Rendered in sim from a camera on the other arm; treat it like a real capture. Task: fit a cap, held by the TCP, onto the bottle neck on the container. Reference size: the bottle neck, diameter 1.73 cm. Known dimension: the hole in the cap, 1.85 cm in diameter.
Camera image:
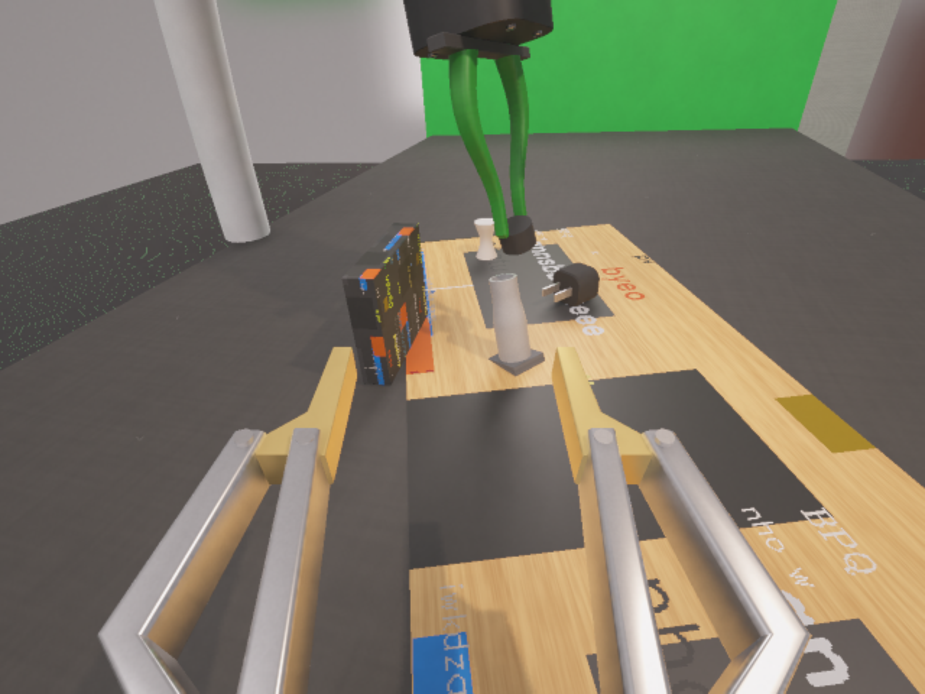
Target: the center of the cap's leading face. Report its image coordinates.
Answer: [519, 245]
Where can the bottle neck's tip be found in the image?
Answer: [502, 277]
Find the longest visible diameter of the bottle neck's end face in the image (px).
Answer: 28 px
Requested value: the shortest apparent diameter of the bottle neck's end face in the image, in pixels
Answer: 7 px
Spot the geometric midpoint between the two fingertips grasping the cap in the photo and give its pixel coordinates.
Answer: [512, 232]
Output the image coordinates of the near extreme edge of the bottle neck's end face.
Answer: [502, 280]
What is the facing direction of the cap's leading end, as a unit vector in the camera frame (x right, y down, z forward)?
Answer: [0.33, 0.68, 0.65]
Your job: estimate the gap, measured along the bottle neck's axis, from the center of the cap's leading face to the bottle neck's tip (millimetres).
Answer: 16.6 mm
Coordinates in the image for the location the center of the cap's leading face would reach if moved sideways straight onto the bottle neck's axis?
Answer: [498, 250]
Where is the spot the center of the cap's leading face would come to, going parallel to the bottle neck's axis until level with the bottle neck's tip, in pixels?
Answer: [523, 271]
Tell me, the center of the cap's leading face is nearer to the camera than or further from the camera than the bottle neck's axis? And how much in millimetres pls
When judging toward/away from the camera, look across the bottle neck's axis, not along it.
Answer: Hard to tell from this view: probably between 5.0 mm nearer and 10.0 mm further. I'd look again from closer, or from another side.
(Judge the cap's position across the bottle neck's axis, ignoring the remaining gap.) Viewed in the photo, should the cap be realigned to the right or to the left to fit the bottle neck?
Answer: Left
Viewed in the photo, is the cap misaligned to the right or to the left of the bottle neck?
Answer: Right
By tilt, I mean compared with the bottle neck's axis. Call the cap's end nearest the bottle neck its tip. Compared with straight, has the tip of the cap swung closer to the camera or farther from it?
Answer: farther
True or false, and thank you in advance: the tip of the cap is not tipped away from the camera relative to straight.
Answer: False
